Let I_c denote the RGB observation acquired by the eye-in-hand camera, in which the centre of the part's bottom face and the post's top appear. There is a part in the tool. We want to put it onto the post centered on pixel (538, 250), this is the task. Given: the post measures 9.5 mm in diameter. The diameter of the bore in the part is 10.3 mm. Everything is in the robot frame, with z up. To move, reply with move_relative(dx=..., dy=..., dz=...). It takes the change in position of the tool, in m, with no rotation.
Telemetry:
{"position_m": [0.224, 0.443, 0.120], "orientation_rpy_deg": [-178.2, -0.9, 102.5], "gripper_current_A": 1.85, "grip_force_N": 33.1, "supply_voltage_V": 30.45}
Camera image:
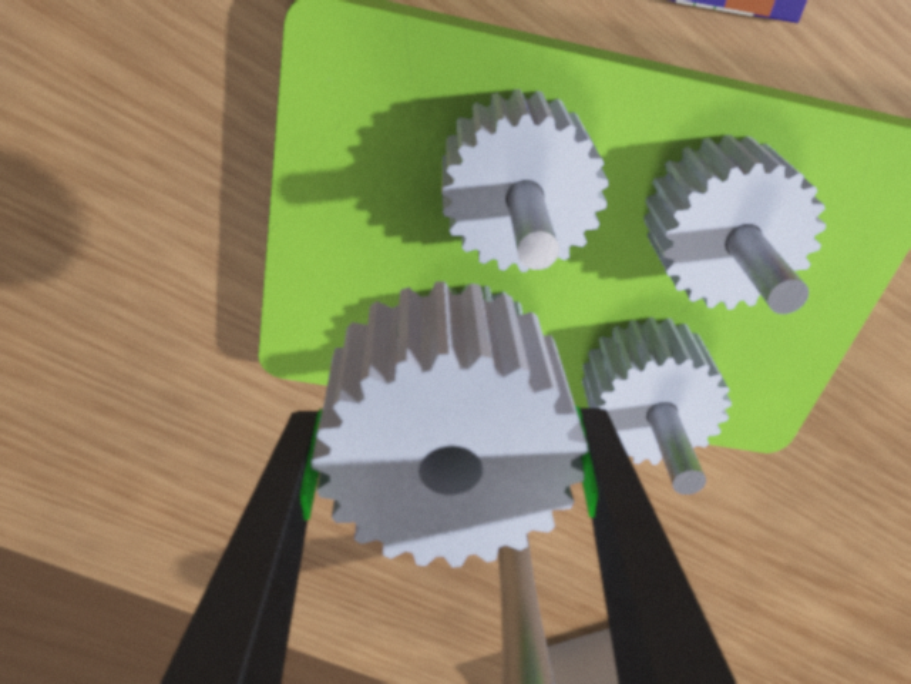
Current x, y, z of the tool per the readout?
[0.224, 0.443, 0.120]
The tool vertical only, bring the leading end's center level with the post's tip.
move_relative(dx=0.000, dy=0.000, dz=-0.040)
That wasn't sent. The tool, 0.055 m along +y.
move_relative(dx=0.000, dy=0.055, dz=0.000)
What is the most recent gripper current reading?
1.85 A
